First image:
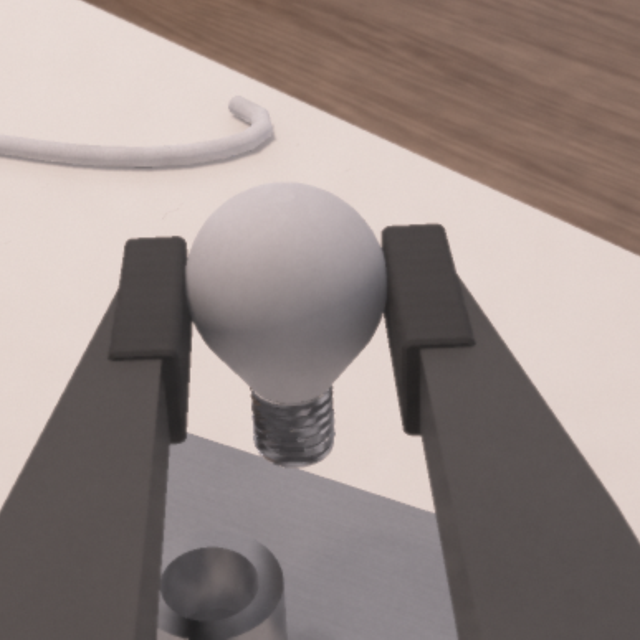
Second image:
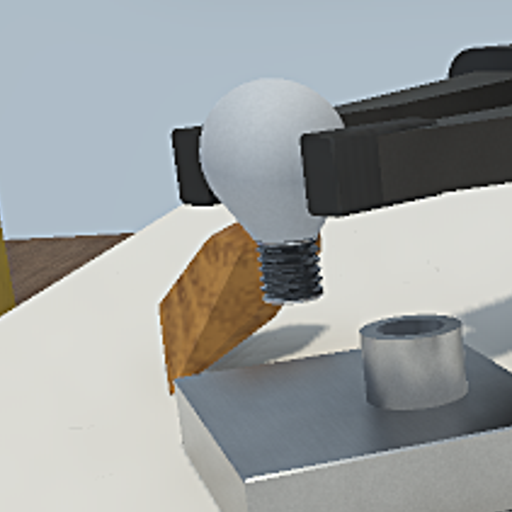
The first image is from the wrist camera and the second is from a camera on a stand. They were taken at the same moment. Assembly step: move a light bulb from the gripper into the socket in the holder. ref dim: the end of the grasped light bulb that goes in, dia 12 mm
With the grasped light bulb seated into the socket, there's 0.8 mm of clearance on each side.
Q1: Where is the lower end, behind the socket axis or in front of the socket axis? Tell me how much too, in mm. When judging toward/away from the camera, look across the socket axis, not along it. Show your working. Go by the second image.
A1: The second image: lower end at (293, 297), socket at (410, 326)
The first image: lower end at (294, 443), socket at (209, 582)
Let g be the gap along the axis, d the offset away from the second image's camera, and s the offset to the right in the second image
s ≈ -21.9 mm
In the second image it looks 7.5 mm out along the axis: 0.97 g + 0.24 d + 0.01 s = 7.5
In the first image it looks 18.1 mm out along the axis: 0.71 g - 0.53 d - 0.47 s = 18.1
Solving: g = 8.7 mm, d = -3.1 mm
Final answer: 3.1 mm in front
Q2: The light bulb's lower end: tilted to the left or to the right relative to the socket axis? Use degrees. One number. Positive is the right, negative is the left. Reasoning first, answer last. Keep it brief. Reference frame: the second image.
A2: Lower end at (293, 297)
30 mm back along its center line: (274, 141)
If it were straight, that would be at (274, 141)
The difference has a component of 0.0 px to the right
At about 5.53 px/mm, that's 0.0 / 5.53 = 0.0 mm
Its upper end leans asin(0.0 / 30) = 0° that way
Final answer: 0
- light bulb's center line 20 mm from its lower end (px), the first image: (288, 329)
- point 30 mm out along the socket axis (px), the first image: (192, 408)
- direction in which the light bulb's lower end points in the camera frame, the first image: [0.09, 0.89, 0.45]
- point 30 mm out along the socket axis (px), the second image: (396, 177)
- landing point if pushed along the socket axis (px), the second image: (298, 341)
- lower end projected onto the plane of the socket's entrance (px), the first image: (297, 489)
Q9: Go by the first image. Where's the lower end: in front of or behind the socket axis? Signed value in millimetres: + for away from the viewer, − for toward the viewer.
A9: +17.5
